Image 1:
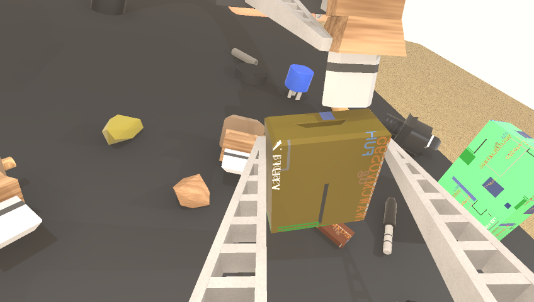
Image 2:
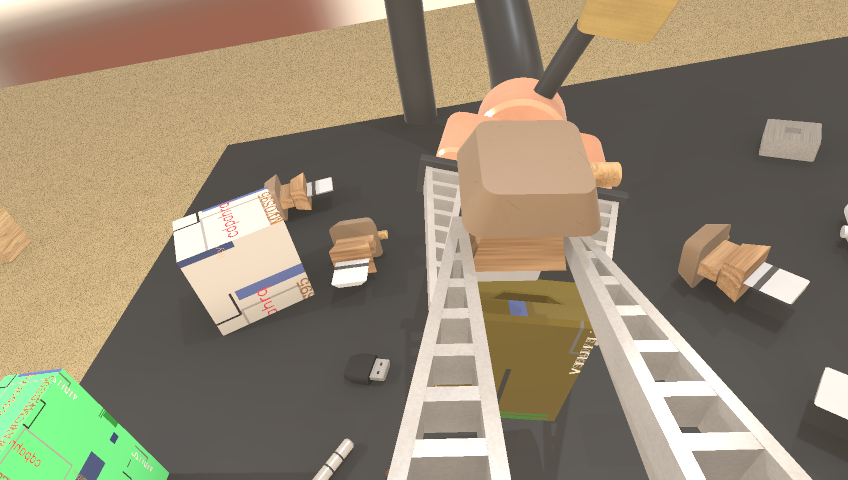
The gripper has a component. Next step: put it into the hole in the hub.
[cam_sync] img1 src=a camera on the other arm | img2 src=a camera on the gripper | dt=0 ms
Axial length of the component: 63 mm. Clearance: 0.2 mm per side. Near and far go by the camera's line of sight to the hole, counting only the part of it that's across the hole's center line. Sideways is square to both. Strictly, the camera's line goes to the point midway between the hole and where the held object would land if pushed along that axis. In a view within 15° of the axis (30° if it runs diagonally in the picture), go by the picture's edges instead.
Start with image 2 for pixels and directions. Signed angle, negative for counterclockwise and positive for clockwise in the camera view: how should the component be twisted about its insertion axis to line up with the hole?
2.7°
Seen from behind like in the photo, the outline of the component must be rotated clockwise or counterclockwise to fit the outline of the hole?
clockwise
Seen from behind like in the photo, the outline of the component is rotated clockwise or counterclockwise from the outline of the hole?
counterclockwise
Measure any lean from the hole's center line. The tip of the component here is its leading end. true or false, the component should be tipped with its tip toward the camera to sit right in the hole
true
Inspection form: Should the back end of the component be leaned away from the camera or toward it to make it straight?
The back end should be leaned 16.2° away from the camera.
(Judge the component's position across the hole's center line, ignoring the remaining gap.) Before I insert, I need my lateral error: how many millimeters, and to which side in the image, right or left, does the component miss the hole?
11.2 mm, left
